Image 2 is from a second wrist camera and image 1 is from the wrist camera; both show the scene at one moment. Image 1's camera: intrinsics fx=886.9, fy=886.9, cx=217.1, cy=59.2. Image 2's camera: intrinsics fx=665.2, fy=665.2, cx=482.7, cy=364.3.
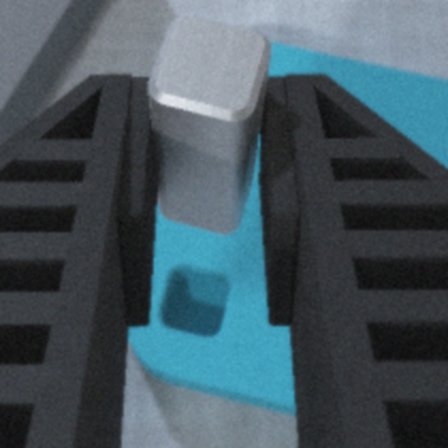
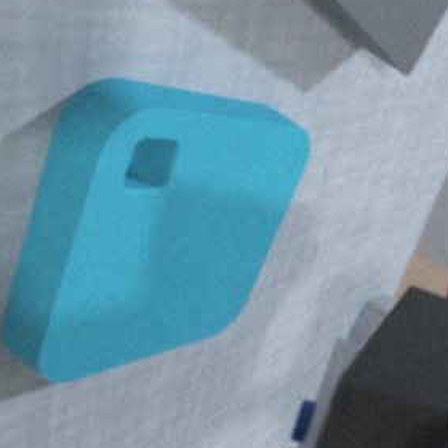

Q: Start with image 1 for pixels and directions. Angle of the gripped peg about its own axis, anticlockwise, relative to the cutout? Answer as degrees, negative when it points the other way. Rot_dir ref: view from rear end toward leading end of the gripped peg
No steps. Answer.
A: -2
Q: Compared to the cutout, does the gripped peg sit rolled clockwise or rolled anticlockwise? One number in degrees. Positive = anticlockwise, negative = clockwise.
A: -2
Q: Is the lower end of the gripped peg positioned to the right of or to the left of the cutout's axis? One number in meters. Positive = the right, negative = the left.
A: +0.0018
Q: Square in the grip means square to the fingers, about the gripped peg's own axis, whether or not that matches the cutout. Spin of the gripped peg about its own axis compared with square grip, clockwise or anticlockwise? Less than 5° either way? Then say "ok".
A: Clockwise
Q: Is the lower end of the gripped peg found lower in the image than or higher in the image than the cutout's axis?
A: Higher
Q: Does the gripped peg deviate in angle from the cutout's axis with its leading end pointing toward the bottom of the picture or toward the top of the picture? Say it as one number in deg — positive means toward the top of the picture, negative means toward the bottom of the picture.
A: -3
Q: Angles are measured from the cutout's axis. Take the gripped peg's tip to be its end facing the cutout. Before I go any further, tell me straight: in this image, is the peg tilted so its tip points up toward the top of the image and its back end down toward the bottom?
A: No
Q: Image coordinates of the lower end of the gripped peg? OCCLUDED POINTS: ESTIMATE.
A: [206, 191]
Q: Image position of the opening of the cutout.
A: [195, 301]
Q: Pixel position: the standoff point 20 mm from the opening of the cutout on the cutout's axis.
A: [194, 270]
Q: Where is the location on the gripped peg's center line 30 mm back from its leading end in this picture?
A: [210, 68]
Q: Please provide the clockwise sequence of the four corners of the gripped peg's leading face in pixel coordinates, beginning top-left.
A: [183, 151], [250, 168], [232, 233], [162, 214]
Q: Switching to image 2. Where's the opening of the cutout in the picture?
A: [152, 166]
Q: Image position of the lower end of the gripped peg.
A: [364, 317]
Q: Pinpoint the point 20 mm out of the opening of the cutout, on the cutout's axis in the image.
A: [230, 221]
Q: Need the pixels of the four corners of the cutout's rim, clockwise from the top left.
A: [138, 139], [180, 142], [164, 190], [122, 191]
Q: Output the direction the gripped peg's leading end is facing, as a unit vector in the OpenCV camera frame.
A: [-0.84, -0.54, 0.07]
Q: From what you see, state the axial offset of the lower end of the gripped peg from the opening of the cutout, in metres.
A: 0.0522 m
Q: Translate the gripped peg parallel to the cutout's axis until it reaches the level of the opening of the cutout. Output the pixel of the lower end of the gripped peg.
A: [156, 173]
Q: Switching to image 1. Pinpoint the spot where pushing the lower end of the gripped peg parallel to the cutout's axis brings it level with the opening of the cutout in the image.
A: [205, 293]
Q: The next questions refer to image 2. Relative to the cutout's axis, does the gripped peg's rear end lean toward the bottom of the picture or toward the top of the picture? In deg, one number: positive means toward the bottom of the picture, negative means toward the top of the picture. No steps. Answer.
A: -1
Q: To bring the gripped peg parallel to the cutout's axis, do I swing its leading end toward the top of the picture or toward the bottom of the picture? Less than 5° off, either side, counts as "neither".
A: neither
